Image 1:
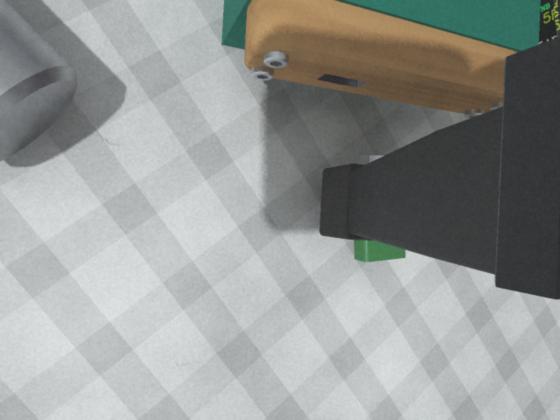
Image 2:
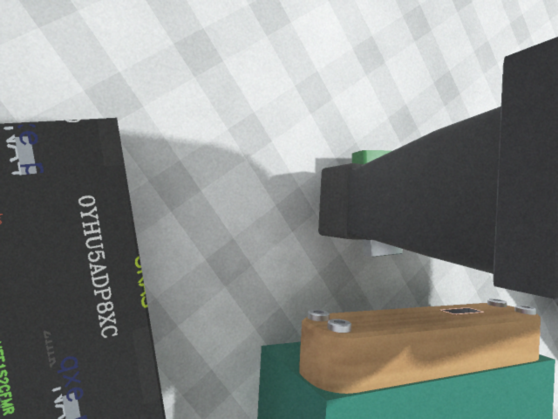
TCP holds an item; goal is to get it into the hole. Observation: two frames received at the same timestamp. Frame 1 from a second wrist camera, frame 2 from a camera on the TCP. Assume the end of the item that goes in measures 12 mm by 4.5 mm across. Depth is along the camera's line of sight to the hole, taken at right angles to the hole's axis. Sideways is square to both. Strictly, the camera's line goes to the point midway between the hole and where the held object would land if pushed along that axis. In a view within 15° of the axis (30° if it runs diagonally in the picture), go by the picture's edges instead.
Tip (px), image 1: (379, 155)
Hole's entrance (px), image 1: (341, 80)
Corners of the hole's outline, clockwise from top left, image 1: (316, 79), (325, 73), (366, 82), (356, 87)
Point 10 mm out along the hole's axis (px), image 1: (339, 118)
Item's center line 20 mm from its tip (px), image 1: (379, 218)
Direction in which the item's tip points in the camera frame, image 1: [-0.02, -1.00, -0.06]
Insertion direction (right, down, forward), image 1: [0.05, -1.00, 0.02]
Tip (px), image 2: (383, 254)
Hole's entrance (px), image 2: (462, 310)
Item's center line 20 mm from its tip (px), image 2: (379, 192)
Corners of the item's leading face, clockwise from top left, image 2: (363, 256), (393, 252), (403, 253), (372, 257)
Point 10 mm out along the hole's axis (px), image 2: (463, 278)
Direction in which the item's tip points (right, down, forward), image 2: [0.05, 1.00, -0.02]
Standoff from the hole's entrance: 15.9 mm
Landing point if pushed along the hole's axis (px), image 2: (380, 305)
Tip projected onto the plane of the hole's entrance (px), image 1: (382, 104)
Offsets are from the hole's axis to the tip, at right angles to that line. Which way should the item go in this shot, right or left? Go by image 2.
It should go right.
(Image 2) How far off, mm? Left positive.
23.9 mm
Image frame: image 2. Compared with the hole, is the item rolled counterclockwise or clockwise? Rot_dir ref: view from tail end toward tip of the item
Clockwise
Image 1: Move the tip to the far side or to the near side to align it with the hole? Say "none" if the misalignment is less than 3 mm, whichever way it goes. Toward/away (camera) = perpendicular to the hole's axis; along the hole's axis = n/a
Near side
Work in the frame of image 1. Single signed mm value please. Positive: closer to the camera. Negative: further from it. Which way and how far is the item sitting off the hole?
-22.1
